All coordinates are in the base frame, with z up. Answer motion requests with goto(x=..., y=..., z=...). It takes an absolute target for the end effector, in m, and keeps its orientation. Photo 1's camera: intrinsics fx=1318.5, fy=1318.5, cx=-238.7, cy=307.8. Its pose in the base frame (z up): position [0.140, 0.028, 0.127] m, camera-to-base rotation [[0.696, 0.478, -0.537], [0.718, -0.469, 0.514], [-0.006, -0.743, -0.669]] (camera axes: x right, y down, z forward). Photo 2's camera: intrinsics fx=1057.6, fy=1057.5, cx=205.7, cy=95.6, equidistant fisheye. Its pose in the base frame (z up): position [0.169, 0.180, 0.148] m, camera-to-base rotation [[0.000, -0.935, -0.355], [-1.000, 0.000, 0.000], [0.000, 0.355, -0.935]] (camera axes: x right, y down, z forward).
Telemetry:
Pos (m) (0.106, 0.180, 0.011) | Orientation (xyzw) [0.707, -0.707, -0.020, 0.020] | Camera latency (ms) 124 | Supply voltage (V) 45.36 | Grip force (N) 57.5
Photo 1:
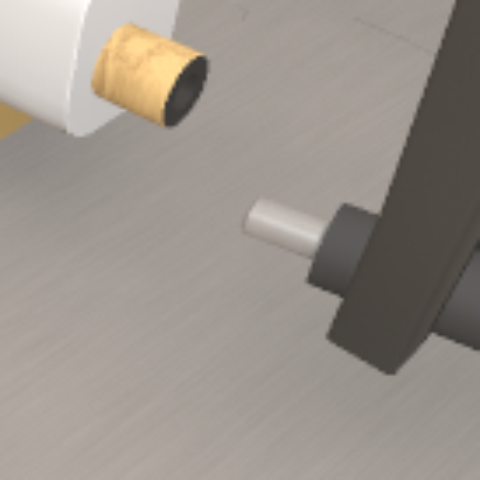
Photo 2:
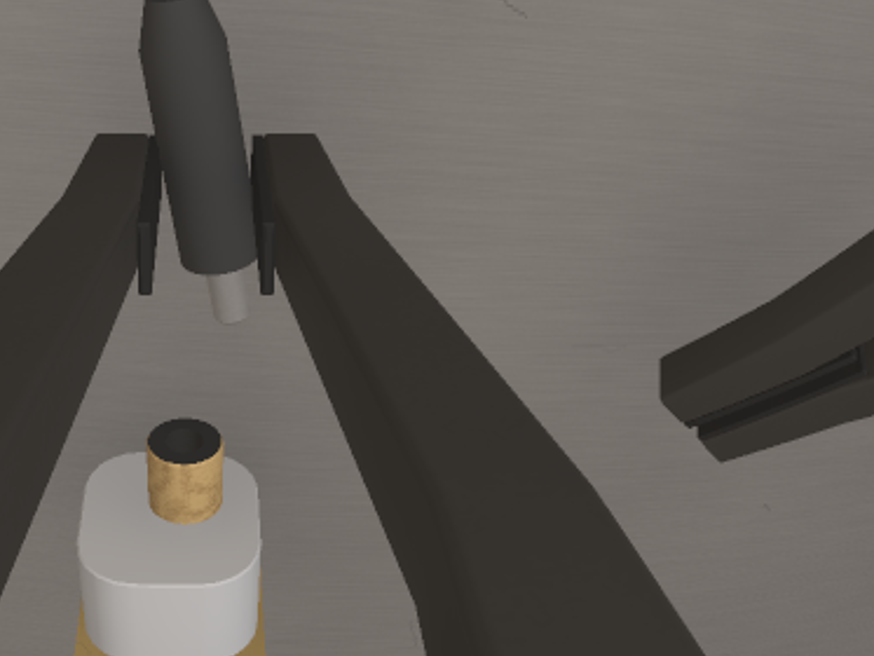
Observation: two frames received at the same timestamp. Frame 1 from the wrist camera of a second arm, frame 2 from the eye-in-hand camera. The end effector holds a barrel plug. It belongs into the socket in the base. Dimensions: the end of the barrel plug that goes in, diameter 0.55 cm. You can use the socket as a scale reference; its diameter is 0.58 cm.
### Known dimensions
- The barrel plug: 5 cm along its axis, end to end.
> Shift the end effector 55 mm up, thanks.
goto(x=0.106, y=0.180, z=0.066)

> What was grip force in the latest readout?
57.5 N
